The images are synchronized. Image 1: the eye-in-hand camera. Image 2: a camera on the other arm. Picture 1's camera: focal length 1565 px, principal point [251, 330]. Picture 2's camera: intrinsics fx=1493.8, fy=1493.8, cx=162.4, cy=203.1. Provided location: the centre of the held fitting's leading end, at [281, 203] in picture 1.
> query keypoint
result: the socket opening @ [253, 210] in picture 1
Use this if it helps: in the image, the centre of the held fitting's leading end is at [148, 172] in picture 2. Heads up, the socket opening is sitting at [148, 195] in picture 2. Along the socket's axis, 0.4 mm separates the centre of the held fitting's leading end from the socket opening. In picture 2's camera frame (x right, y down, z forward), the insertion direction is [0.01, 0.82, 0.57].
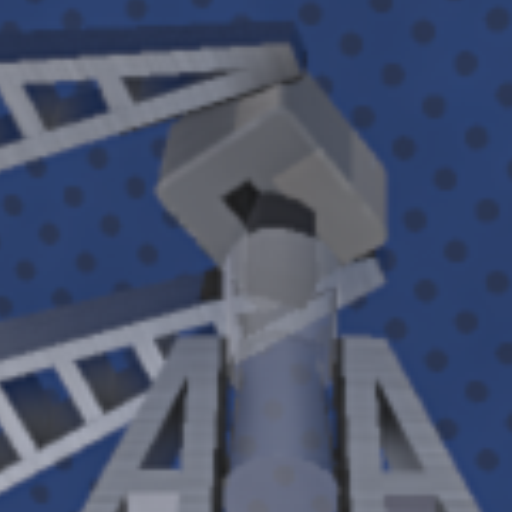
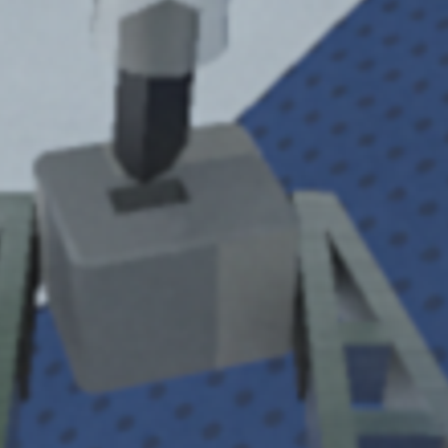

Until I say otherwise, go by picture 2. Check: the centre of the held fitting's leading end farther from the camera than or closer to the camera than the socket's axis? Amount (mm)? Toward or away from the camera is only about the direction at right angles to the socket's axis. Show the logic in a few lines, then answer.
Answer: Picture 2: leading end at [148, 172], socket at [148, 195]
Picture 1: leading end at [281, 203], socket at [253, 210]
Let g be the gap along the axis, d the offset away from picture 2's camera, and s the offset to the right in picture 2
s ≈ 0.1 mm
In picture 2 it looks 2.5 mm out along the axis: 0.82 g + 0.57 d = 2.5
In picture 1 it looks 3.4 mm across the axis (right is positive): 0.88 d + 0.47 s = 3.4
Solving: g = 0.4 mm, d = 3.8 mm
Final answer: farther, 3.8 mm

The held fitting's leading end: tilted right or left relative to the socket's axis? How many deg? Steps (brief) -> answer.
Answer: Leading end at [148, 172]
10 mm back along its center line: [154, 89]
If it were straight, that would be at [147, 89]
The difference has a component of 7.7 px right
At about 9.9 px/mm, that's 7.7 / 9.9 = 0.8 mm
Its back end leans asin(0.8 / 10) = 5° that way, so its leading end points left
Final answer: left, 5°

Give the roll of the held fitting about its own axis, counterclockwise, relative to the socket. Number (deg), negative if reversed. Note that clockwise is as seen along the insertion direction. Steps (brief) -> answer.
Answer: Across its leading end, its midline runs from [140, 167] to [157, 177]
Matched to the socket, that would run from [145, 165] to [152, 178]
So it's rolled about 32° counterclockwise
Final answer: 32

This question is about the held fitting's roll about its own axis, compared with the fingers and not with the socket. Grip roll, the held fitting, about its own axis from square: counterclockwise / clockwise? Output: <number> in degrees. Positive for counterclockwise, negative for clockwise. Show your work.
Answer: Across its leading end, its midline runs from [140, 167] to [157, 177]
Square in the fingers, that would run from [137, 169] to [159, 175]
So it's rolled about 21° clockwise
Final answer: -21

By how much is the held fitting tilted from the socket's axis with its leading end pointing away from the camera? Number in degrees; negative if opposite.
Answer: -1

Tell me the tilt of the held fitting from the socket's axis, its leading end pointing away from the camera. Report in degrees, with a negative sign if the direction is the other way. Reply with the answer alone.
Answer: -1
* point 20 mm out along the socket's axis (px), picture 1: [244, 294]
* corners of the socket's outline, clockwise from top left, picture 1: [219, 197], [249, 178], [287, 223], [258, 241]
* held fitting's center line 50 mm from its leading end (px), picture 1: [281, 471]
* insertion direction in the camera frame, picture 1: [0.06, -0.56, 0.83]
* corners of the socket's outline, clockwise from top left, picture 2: [105, 189], [179, 176], [192, 201], [116, 215]
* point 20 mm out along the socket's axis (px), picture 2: [144, 23]
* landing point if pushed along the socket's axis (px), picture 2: [148, 174]
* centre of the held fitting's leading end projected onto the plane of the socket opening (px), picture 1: [281, 202]
